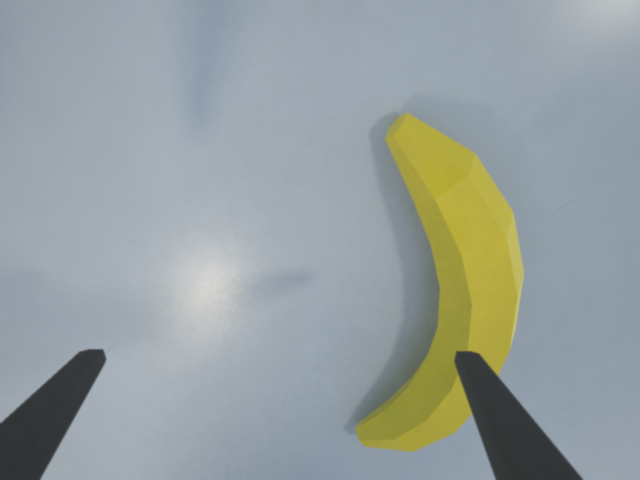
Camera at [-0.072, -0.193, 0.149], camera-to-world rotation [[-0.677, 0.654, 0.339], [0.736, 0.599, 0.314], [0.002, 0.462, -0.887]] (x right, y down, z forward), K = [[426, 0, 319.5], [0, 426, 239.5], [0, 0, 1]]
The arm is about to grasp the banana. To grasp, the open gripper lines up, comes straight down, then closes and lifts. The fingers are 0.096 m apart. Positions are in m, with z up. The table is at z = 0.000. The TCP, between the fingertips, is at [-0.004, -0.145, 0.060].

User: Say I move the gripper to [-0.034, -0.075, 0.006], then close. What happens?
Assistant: It's held firmly, and lifts cleanly.

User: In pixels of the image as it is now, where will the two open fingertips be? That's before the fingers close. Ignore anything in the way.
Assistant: [351, 309] and [584, 311]

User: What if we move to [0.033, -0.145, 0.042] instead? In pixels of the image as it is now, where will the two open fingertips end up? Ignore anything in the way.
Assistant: [73, 378] and [355, 380]

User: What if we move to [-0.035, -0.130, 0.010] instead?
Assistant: [246, 230] and [509, 232]

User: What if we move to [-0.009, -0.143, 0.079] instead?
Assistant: [88, 406] and [502, 407]

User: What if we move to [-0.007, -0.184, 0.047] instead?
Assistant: [3, 241] and [359, 243]

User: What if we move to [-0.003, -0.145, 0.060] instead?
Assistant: [103, 356] and [452, 358]
